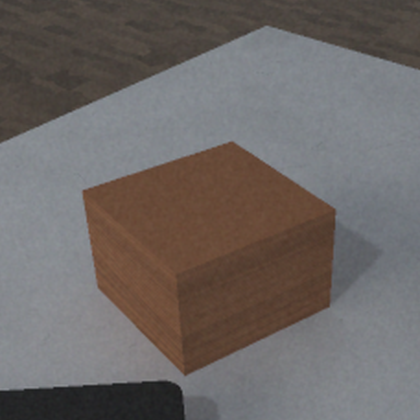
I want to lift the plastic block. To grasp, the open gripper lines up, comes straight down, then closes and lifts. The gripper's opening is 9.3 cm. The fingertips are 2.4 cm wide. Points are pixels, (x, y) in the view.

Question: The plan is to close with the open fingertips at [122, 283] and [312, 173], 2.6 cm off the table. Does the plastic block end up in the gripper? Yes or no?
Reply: Yes
